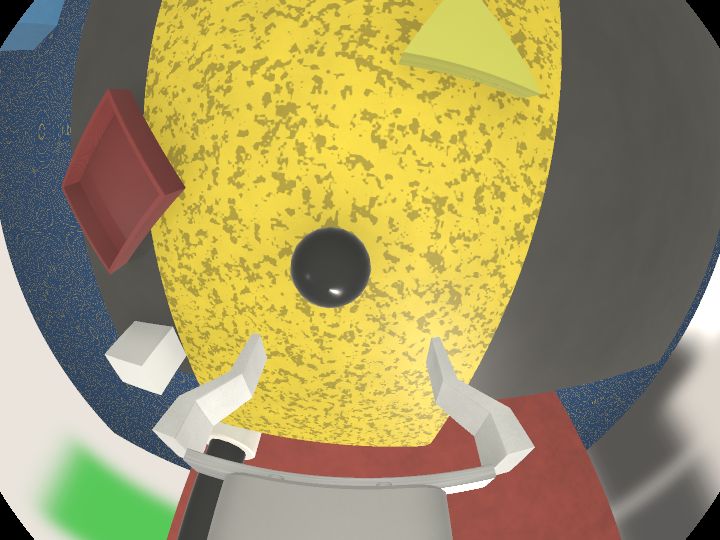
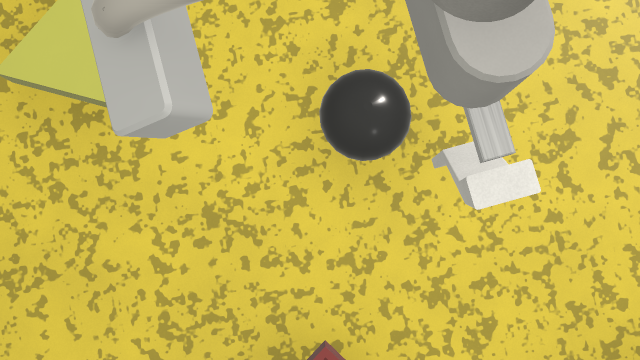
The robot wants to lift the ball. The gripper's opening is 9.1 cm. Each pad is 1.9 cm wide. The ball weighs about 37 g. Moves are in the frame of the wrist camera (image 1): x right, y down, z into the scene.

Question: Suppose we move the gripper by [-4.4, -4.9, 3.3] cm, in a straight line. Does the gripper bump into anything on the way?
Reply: Yes

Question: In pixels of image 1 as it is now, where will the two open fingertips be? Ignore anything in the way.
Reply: [221, 262] and [348, 262]

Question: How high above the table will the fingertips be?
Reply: 1.5 cm
